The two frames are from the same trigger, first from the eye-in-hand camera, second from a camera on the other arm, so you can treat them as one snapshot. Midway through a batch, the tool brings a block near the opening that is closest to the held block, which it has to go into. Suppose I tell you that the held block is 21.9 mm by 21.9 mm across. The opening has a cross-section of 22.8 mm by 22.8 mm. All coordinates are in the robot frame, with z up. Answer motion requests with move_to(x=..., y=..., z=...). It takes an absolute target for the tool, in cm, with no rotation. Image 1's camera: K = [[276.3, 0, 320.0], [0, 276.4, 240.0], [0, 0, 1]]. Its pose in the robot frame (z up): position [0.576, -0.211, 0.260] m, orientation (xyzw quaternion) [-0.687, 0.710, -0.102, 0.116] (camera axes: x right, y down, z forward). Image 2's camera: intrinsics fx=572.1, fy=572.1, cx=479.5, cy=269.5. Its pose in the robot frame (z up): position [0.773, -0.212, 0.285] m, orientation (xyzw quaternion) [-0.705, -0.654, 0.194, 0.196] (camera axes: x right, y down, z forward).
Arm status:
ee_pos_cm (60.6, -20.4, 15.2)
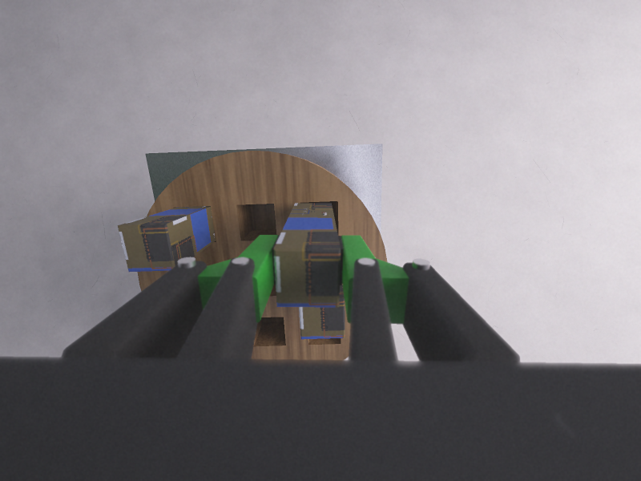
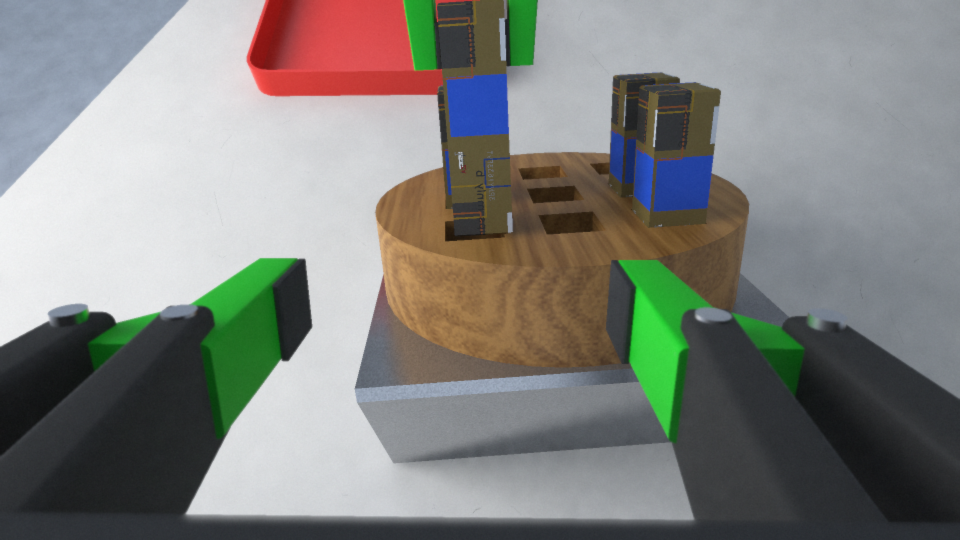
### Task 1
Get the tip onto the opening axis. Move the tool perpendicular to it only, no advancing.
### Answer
move_to(x=60.6, y=-20.8, z=15.2)
